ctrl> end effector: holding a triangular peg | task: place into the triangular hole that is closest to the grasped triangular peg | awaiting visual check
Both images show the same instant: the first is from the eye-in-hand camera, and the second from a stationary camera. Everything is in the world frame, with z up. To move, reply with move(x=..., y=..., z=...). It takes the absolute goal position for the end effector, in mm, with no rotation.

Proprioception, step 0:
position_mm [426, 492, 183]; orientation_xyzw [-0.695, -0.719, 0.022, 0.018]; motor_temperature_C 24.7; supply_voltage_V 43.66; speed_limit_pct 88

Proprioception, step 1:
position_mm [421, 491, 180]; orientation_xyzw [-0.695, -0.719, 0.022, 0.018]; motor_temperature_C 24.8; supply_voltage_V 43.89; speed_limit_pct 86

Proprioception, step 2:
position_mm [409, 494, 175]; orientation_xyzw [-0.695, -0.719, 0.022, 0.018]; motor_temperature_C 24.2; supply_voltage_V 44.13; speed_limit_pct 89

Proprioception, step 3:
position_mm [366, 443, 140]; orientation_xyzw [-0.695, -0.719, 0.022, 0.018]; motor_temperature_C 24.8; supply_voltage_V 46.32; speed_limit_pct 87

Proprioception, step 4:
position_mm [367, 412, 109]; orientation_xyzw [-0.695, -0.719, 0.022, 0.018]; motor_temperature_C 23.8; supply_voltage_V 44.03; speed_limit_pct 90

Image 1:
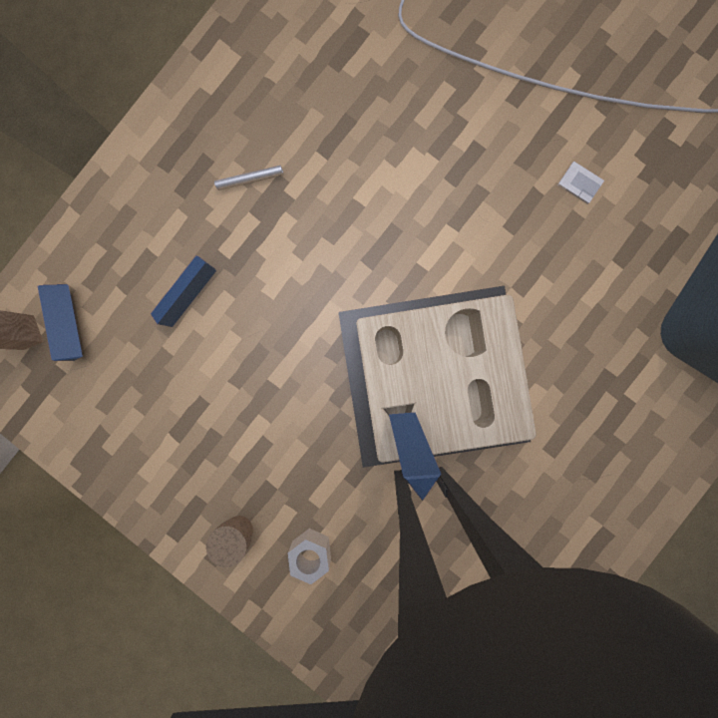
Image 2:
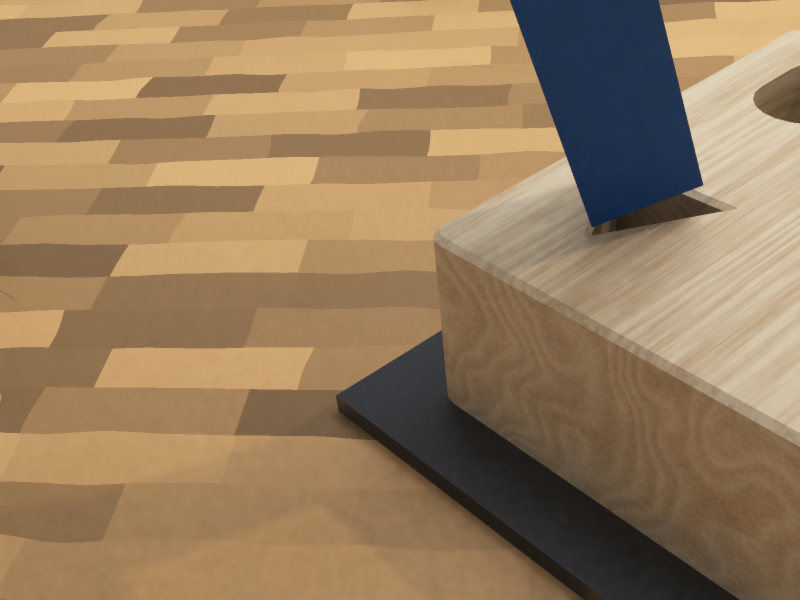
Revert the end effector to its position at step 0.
move(x=426, y=492, z=183)
